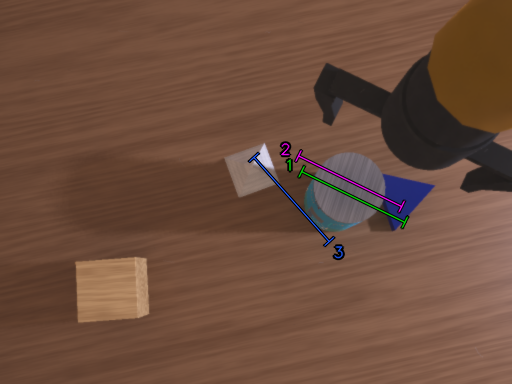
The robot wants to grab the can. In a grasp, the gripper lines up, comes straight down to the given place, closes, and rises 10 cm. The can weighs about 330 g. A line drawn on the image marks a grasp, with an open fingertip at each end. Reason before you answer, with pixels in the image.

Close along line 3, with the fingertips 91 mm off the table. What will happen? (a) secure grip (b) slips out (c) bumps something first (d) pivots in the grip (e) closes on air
Open fingertips: [253, 157] and [329, 241]
Way in: clear.
Between the pads: nothing. They close 3 mm to the side of it.
Answer: e
